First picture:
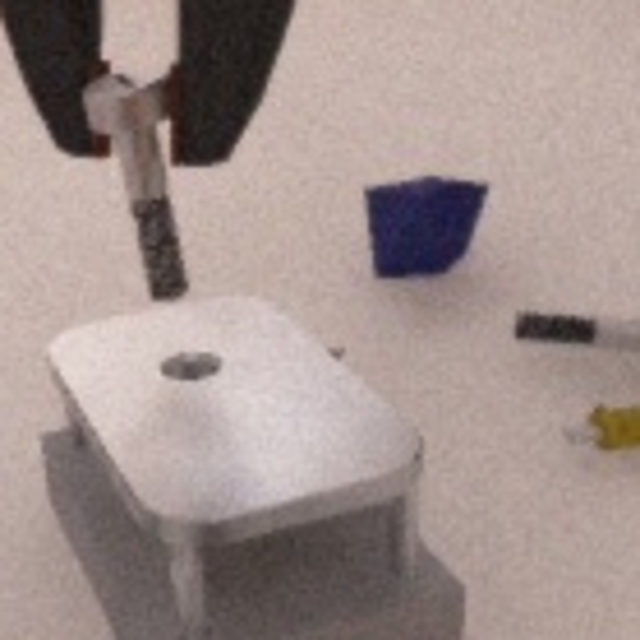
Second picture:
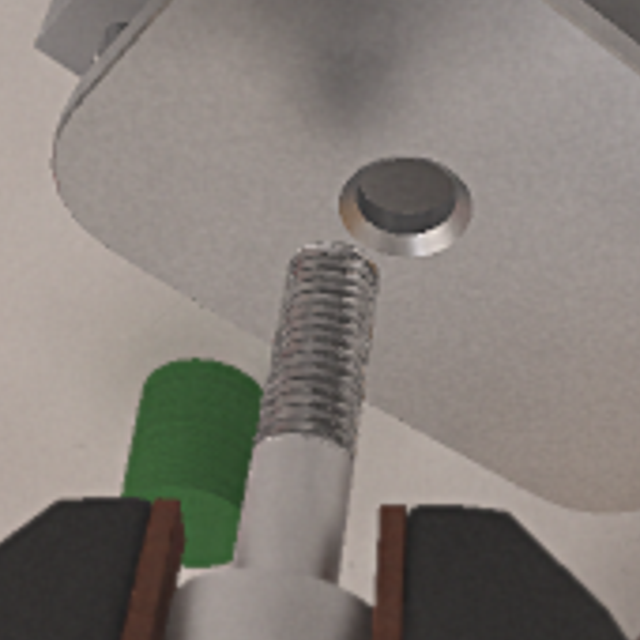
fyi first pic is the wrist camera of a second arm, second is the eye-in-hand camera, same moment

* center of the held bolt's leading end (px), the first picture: [169, 293]
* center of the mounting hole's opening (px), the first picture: [191, 365]
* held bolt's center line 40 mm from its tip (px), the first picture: [125, 83]
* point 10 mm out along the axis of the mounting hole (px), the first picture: [187, 316]
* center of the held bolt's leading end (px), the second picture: [334, 270]
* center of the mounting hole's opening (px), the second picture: [405, 208]
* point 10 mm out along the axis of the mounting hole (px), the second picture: [402, 282]
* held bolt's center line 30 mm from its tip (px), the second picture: [284, 576]
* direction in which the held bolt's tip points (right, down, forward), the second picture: [0.07, -0.63, 0.78]
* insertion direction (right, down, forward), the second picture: [0.00, -0.56, 0.83]
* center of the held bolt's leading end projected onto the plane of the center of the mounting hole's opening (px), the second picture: [342, 177]
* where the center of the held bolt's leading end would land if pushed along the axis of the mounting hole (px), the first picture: [175, 353]

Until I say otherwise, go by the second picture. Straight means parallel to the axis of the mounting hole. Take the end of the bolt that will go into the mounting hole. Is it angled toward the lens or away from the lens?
Toward the lens

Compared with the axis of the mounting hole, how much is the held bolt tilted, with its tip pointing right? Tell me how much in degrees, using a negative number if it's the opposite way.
3

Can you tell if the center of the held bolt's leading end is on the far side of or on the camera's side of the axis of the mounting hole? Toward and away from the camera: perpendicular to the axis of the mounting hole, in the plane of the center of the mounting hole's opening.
camera's side

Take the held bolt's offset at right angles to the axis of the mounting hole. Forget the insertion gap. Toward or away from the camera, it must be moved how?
Away from the camera

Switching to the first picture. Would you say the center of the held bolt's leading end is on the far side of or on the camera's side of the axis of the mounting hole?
far side

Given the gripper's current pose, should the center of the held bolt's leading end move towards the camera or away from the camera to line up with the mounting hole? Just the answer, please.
towards

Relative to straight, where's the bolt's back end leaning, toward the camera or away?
It's leaning toward the camera.

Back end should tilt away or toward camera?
away

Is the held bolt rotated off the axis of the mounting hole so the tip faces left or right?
right
